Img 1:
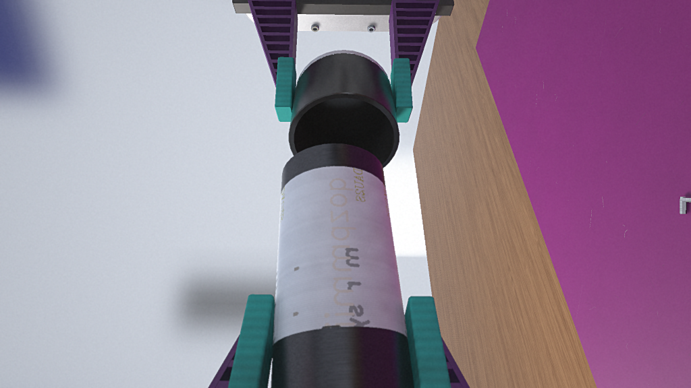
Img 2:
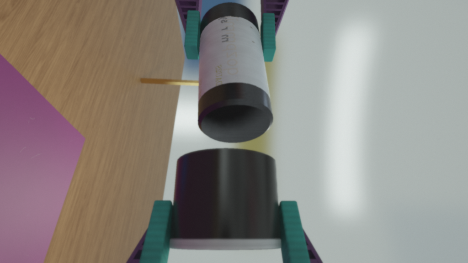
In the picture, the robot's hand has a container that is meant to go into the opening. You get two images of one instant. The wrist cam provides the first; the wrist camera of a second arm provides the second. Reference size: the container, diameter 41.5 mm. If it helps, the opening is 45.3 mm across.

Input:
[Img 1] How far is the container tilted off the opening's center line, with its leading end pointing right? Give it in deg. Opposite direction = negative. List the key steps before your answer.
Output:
Leading end at [333, 174]
50 mm back along its center line: [338, 291]
If it were straight, that would be at [331, 279]
The difference has a component of 7.1 px right
At about 3.05 px/mm, that's 7.1 / 3.05 = 2.3 mm
Its rear end leans asin(2.3 / 50) = 3° that way, so its leading end points left
=> -3
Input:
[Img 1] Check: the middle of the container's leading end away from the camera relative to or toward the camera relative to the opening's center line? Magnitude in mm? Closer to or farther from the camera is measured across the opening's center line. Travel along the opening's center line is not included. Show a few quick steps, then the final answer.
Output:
Img 1: leading end at [333, 174], opening at [344, 142]
Img 2: leading end at [235, 125], opening at [226, 163]
Let g be the gap along the axis, d the offset away from img 1's camera, and s the offset to the right in img 1
s ≈ -4.7 mm
In img 1 it looks 13.0 mm out along the axis: 0.61 g + 0.79 d + 0.02 s = 13.0
In img 2 it looks 20.3 mm out along the axis: 0.96 g - 0.26 d = 20.3
Solving: g = 21.2 mm, d = 0.2 mm
=> 0.2 mm away
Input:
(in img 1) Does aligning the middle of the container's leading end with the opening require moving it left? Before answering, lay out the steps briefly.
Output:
Leading end at [333, 174], opening at [344, 142]
Gap along the axis ≈ 21.2 mm
Pushed straight in, it lands at [333, 142]
Its miss has a component of 10.5 px left
Scale that way ≈ 2.22 px/mm
Offset = 10.5 / 2.22 = 4.7 mm
=> no
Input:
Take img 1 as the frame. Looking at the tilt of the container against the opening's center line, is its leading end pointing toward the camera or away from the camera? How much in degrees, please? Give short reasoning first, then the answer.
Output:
If it were straight, the container would be seen about 42° from end-on
It's seen about 52° from end-on
Its rear end leans 52 - 42 = 10° away from the camera, so its leading end points toward the camera
=> 10° toward
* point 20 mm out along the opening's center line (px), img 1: [344, 171]
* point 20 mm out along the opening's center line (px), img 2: [227, 127]
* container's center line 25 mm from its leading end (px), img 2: [233, 91]
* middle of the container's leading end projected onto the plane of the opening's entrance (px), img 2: [235, 163]
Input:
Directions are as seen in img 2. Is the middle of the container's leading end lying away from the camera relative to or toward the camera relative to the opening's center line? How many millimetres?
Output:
0.4 mm away
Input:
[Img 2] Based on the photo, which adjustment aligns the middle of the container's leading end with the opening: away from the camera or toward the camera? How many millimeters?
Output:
0.4 mm toward
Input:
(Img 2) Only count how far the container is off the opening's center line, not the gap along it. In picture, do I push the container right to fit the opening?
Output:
No
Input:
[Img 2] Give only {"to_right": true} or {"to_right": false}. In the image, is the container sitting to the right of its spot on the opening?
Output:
{"to_right": true}
